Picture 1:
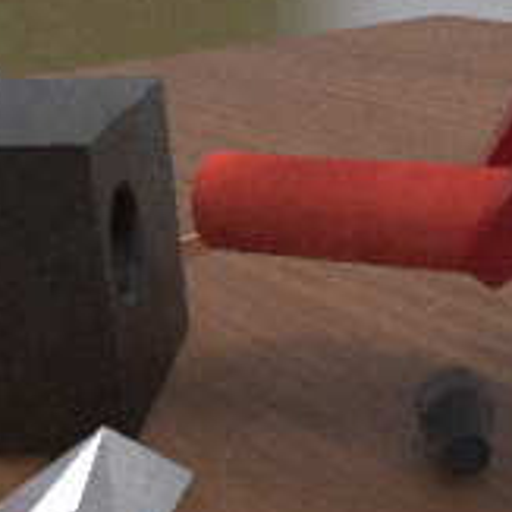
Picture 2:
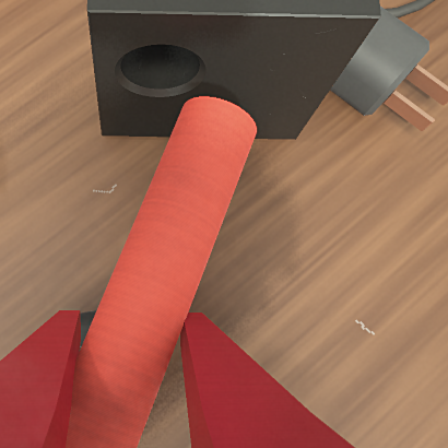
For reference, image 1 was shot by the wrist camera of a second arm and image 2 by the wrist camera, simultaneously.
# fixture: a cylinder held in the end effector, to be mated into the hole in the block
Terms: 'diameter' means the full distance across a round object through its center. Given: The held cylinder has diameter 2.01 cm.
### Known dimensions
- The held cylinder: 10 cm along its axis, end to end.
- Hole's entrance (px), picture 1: (127, 242)
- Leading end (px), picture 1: (216, 201)
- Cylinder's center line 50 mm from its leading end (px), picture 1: (440, 218)
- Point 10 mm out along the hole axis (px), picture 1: (175, 242)
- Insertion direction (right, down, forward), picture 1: [-1.00, 0.00, 0.08]
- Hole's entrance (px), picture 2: (160, 72)
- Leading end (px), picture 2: (218, 121)
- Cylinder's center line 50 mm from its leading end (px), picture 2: (147, 298)
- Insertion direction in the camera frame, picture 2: [0.02, -0.98, 0.22]
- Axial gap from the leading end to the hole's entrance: 16.2 mm
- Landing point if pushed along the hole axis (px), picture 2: (217, 65)
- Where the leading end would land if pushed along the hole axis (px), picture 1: (141, 202)
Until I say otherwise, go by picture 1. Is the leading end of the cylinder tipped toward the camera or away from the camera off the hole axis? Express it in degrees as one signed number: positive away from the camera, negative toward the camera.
20
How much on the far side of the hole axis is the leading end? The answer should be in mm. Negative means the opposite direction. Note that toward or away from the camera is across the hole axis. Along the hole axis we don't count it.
13.3
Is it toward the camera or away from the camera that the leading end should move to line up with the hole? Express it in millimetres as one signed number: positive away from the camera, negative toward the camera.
-13.3
